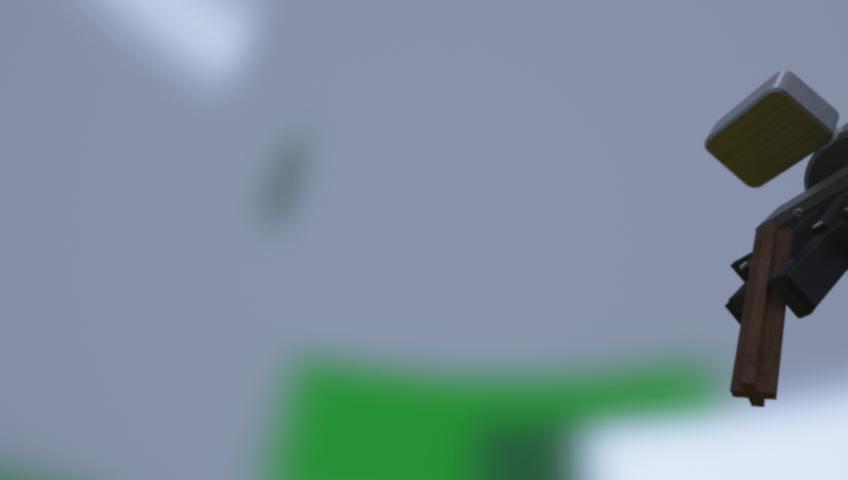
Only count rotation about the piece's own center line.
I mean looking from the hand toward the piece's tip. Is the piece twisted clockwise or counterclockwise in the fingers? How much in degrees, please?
counterclockwise, 31 degrees
